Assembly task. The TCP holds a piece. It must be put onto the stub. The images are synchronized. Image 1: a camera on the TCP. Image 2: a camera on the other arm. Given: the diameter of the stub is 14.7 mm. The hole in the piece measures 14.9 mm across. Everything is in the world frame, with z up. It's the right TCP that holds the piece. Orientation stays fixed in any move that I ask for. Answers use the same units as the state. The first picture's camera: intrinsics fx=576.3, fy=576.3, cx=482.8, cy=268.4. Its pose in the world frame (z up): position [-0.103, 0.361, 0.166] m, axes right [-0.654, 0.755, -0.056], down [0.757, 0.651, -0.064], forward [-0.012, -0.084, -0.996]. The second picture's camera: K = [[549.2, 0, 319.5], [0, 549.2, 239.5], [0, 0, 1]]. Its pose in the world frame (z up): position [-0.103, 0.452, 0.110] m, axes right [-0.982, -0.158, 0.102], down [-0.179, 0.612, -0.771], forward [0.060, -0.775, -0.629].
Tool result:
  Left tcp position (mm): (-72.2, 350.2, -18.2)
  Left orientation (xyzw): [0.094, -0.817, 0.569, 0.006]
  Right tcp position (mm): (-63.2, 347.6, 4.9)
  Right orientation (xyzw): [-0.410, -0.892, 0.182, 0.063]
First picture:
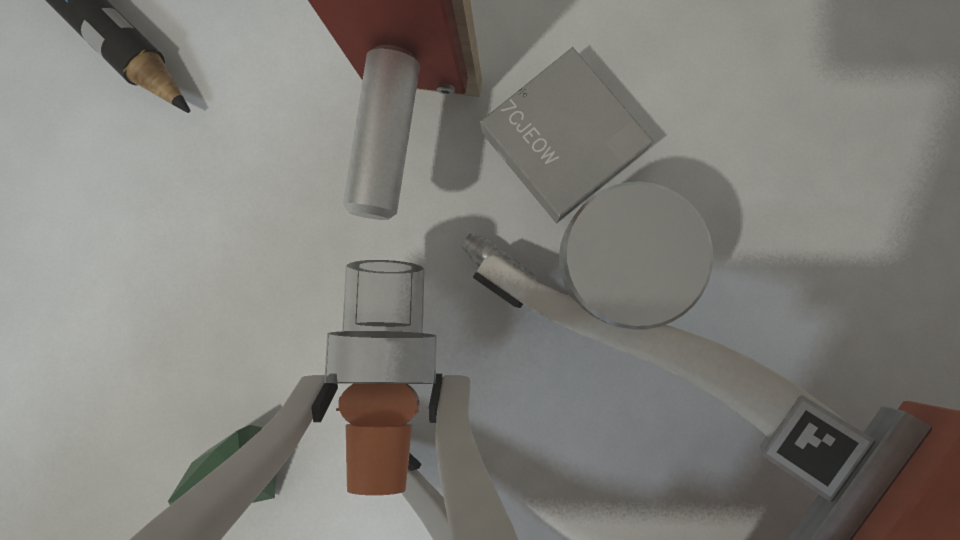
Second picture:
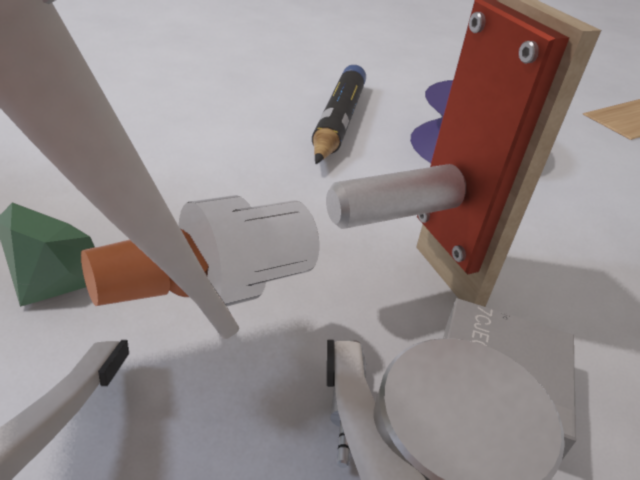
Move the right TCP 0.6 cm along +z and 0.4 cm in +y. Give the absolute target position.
(-63.2, 351.6, 10.9)
